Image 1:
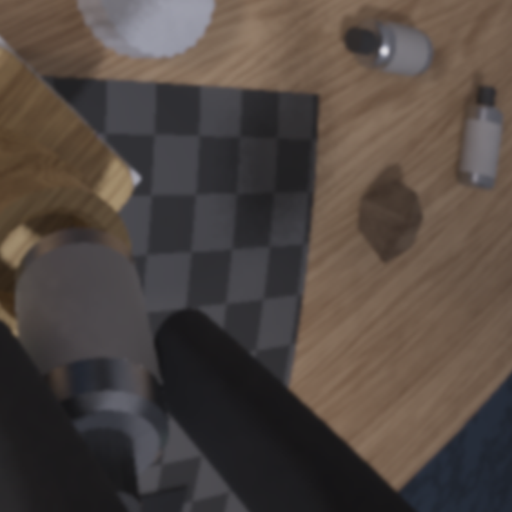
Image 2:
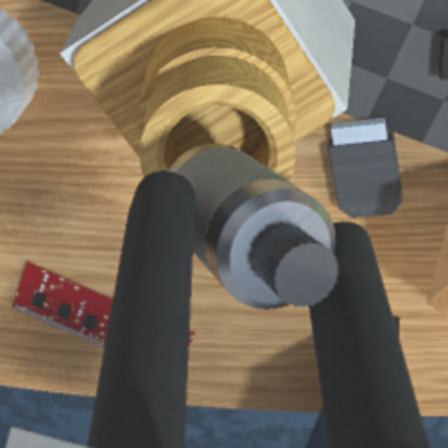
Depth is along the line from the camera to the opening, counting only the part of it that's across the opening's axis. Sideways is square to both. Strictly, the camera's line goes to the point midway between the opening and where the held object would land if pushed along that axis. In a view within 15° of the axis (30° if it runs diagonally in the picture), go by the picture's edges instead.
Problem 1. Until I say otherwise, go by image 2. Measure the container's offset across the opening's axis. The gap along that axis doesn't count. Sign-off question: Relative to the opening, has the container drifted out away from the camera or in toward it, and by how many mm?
Out away from the camera, 4.2 mm
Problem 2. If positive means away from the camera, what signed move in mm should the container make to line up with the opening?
-4.2 mm
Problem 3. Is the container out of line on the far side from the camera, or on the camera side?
On the far side from the camera, 4.2 mm.
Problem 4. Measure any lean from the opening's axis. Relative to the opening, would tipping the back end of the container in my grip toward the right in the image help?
No
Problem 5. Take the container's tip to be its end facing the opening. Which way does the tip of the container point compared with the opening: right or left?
Left
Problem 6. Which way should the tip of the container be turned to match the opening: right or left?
Right
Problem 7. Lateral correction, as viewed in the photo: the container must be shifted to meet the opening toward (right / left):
Right
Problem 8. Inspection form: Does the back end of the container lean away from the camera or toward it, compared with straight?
The back end leans 13° toward the camera.
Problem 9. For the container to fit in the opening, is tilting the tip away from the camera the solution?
No
